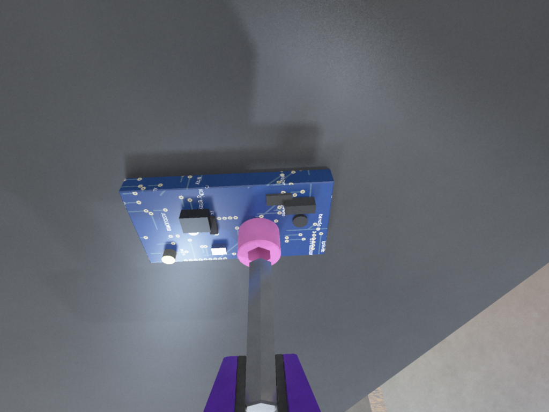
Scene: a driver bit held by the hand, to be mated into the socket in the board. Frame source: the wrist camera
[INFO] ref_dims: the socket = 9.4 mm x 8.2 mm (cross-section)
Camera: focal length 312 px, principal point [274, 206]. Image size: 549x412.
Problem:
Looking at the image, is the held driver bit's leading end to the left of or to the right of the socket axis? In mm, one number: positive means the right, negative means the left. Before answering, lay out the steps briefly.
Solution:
Tip at [260, 265], socket at [259, 255]
Gap along the axis ≈ 5.2 mm
Pushed straight in, it lands at [260, 253]
Its miss has a component of 1.0 px to the right
Scale that way ≈ 2.74 px/mm
Offset = 1.0 / 2.74 = 0.4 mm
Final answer: 0.4
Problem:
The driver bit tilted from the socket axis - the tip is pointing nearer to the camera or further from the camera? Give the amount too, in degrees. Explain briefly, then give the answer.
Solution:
Tip at [260, 265]
30 mm back along its center line: [260, 348]
If it were straight, that would be at [262, 351]
The difference has a component of 2.4 px nearer to the camera
At about 1.6 px/mm, that's 2.4 / 1.6 = 1.5 mm
Its back end leans asin(1.5 / 30) = 3° that way, so its tip points further from the camera
Final answer: 3° further
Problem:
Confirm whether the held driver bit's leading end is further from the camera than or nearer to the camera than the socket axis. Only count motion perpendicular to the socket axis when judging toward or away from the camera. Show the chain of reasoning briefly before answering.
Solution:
Tip at [260, 265], socket at [259, 255]
Gap along the axis ≈ 5.2 mm
Pushed straight in, it lands at [260, 253]
Its miss has a component of 1.7 px nearer to the camera
Scale that way ≈ 1.77 px/mm
Offset = 1.7 / 1.77 = 1.0 mm
Final answer: nearer
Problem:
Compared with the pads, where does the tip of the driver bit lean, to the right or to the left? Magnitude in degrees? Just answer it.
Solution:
1° right
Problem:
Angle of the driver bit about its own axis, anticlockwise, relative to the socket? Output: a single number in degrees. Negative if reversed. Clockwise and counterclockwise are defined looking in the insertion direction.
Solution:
-2
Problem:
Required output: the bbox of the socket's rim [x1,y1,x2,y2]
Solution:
[247, 247, 270, 263]
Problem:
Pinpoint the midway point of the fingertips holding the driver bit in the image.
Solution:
[260, 359]
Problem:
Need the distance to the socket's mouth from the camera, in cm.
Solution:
11.6 cm
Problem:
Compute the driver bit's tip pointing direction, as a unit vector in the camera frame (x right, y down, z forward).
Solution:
[-0.04, -0.62, 0.78]
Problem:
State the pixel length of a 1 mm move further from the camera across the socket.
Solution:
1.8
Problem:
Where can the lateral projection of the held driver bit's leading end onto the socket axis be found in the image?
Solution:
[259, 266]
